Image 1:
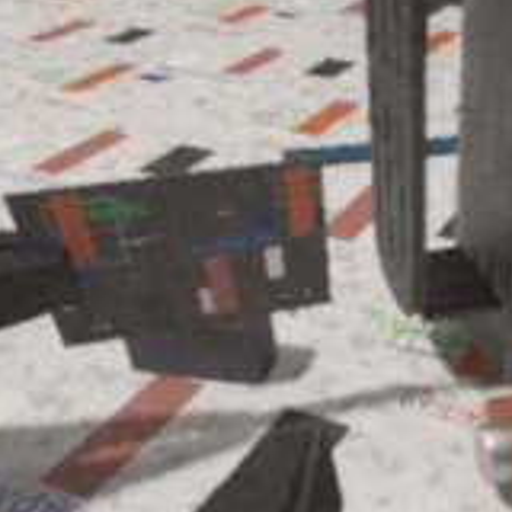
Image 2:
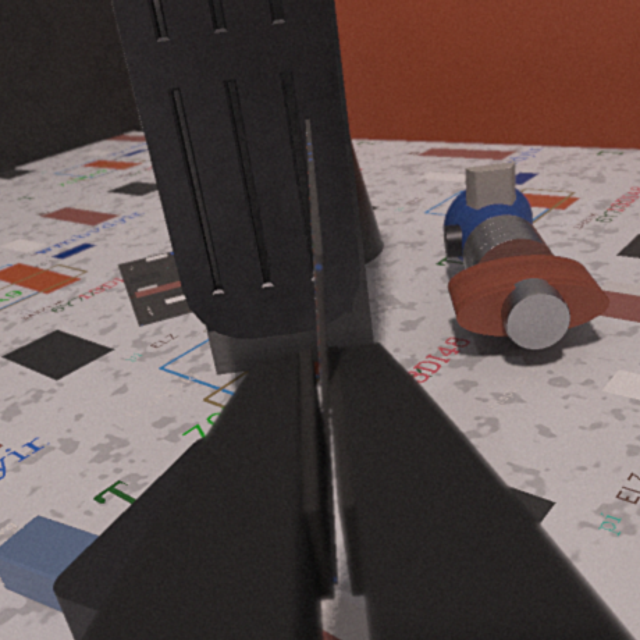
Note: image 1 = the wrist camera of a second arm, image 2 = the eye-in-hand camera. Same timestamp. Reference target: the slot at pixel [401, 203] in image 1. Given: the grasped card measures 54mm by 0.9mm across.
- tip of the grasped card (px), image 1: (327, 235)
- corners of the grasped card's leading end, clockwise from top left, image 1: (321, 160), (322, 161), (332, 300), (331, 298)
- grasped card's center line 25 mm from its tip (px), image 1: (248, 246)
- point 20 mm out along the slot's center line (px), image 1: (340, 212)
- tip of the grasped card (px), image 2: (313, 235)
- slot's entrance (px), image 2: (302, 182)
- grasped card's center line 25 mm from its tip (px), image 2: (316, 273)
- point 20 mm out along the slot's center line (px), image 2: (303, 203)
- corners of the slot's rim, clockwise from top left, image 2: (282, 76), (290, 75), (319, 275), (313, 276)
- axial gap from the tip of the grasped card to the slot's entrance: 25.1 mm
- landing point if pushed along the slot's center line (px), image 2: (311, 205)
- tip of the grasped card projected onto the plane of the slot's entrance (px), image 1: (402, 224)

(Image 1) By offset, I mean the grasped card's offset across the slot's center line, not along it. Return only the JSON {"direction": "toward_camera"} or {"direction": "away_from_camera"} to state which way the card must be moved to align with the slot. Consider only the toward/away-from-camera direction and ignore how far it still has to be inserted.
{"direction": "toward_camera"}

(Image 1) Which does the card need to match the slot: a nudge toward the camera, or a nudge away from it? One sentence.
It needs a nudge toward the camera.

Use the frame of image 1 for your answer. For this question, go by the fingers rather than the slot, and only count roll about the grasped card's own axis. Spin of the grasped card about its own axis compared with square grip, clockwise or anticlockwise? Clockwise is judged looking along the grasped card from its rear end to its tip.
clockwise

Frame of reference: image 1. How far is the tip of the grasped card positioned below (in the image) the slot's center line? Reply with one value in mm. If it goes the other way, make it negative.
6.4

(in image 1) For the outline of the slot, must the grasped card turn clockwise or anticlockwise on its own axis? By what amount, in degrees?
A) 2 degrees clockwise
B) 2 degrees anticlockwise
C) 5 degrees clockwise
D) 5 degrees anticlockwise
D
